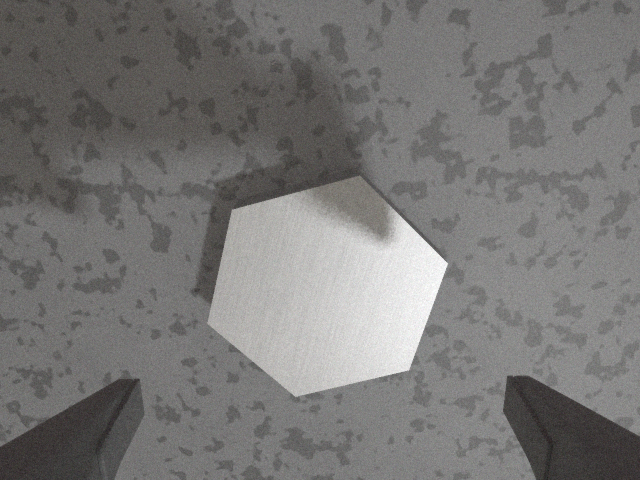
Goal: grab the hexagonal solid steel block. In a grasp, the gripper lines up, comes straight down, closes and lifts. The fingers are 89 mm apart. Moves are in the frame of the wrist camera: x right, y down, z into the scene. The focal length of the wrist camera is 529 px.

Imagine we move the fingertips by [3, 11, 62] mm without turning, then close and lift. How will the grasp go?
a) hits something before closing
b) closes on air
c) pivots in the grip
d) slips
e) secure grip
d

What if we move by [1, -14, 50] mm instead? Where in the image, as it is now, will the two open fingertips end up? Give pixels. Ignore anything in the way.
[193, 311] and [455, 308]
